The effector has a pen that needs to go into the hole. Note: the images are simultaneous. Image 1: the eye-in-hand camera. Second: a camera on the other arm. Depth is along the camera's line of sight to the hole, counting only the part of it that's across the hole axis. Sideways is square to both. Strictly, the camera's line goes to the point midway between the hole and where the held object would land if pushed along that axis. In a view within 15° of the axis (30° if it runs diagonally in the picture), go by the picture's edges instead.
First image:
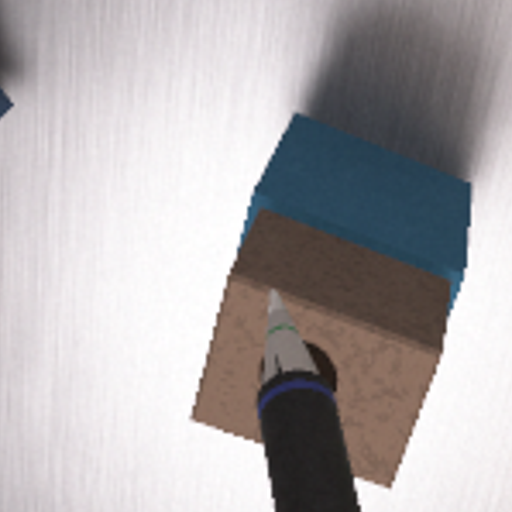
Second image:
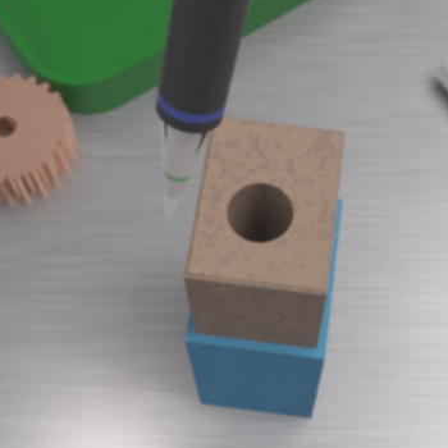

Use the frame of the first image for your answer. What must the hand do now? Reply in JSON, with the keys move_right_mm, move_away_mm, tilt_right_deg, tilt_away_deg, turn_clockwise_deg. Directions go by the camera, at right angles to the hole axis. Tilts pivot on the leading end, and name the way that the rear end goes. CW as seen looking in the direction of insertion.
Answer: {"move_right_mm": 6.7, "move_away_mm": 13.2, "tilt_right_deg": -19, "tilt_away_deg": -10, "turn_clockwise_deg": 0}
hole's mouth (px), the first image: (298, 377)
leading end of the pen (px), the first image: (273, 292)
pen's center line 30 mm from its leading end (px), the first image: (306, 453)
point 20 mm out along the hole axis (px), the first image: (277, 443)
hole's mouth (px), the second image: (260, 212)
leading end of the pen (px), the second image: (168, 215)
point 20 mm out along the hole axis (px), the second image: (260, 149)
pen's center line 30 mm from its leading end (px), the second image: (200, 56)
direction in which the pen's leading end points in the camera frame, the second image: [-0.21, 0.62, 0.75]
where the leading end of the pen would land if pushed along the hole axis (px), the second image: (172, 235)
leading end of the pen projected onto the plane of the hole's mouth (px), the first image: (281, 272)

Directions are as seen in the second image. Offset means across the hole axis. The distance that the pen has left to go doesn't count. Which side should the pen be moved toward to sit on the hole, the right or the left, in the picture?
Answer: right

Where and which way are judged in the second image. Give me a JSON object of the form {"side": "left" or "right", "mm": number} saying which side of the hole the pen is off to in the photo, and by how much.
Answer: {"side": "left", "mm": 14.5}
